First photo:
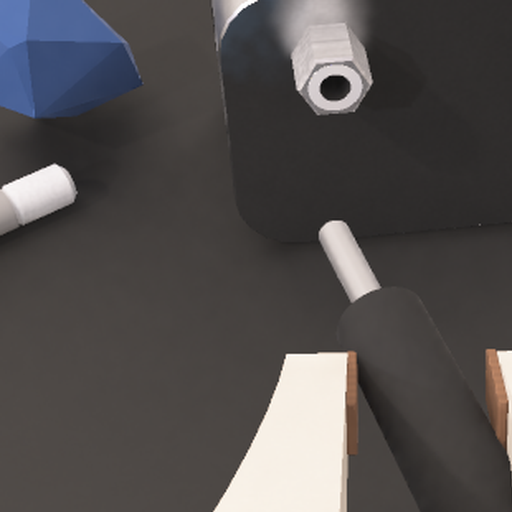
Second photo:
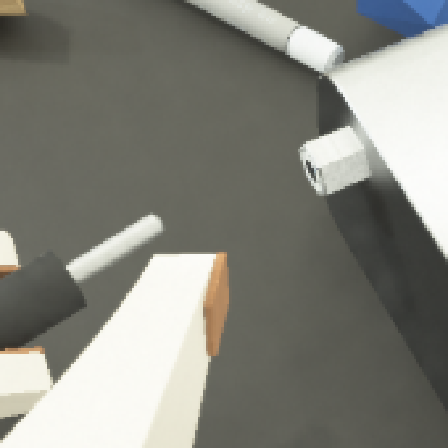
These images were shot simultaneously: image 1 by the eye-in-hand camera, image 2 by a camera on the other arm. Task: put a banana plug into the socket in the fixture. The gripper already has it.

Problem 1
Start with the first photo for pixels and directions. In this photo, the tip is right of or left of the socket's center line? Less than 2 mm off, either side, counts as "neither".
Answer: left
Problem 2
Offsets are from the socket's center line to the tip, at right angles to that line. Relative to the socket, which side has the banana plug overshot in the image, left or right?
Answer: Left
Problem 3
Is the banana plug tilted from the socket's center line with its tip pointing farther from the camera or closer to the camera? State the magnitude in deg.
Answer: 0.8 deg farther
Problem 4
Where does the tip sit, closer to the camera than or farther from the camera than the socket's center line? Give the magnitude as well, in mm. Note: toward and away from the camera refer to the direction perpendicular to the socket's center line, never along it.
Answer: 1.9 mm farther
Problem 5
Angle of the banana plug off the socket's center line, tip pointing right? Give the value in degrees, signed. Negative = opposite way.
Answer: -12.0
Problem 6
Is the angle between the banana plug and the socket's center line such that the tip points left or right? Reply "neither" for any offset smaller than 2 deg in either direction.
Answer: left
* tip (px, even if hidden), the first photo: (332, 230)
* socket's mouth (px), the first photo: (335, 87)
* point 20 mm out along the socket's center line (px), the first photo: (353, 179)
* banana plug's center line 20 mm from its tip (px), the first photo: (386, 333)
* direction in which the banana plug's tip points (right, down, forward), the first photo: [-0.35, -0.69, 0.63]
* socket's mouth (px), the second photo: (311, 171)
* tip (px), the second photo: (159, 222)
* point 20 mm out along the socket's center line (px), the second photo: (203, 216)
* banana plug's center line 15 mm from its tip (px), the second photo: (83, 269)
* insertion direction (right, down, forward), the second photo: [0.88, -0.40, 0.25]
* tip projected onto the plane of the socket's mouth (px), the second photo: (302, 163)
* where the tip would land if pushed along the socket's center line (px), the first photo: (310, 103)
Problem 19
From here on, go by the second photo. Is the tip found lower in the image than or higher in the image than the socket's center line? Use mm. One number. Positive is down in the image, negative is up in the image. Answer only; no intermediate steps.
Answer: -1.8
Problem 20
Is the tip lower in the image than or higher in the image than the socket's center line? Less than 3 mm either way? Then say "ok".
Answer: ok
